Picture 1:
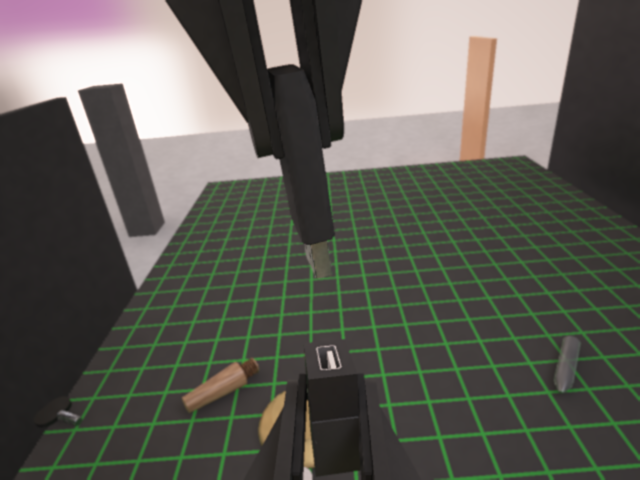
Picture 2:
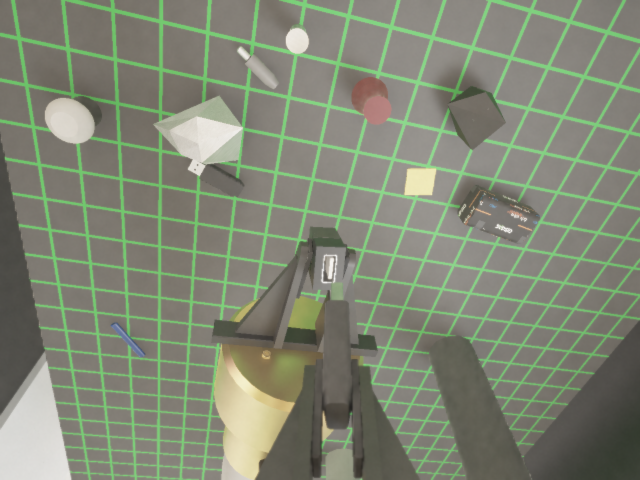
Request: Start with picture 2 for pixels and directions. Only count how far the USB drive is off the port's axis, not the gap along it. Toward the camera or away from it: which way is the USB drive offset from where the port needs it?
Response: Toward
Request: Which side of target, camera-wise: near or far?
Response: Near.
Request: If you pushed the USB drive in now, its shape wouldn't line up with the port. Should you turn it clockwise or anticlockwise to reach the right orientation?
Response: Turn it clockwise.
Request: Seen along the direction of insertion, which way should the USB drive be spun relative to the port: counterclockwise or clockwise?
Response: It should be spun clockwise.
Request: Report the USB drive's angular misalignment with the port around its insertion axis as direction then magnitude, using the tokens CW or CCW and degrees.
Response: CCW 7.0
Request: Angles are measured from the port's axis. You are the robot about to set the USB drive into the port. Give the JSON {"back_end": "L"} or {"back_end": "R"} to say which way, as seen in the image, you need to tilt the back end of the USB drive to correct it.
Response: {"back_end": "R"}
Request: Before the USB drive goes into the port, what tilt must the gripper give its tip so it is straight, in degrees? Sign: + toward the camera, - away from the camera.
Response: -13.0°
